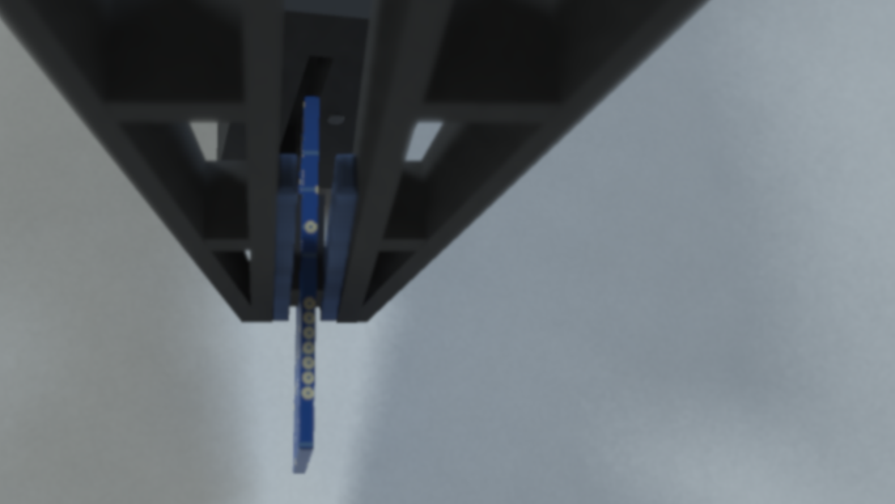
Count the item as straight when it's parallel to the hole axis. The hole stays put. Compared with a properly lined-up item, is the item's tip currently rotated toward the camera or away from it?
The tip is rotated 8° toward the camera.
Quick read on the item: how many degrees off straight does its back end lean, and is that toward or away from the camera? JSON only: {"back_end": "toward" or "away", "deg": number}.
{"back_end": "away", "deg": 8}
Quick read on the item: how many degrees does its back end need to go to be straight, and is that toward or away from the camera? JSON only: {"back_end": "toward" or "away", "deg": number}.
{"back_end": "toward", "deg": 8}
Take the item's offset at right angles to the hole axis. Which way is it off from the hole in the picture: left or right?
Right
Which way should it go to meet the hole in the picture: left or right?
Left
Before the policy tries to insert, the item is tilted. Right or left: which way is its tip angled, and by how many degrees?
Right, 2 degrees
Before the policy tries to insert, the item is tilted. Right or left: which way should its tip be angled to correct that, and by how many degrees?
Left, 2 degrees
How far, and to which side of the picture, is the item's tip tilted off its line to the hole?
2° to the right
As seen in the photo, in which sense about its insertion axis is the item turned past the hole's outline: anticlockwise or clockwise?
anticlockwise
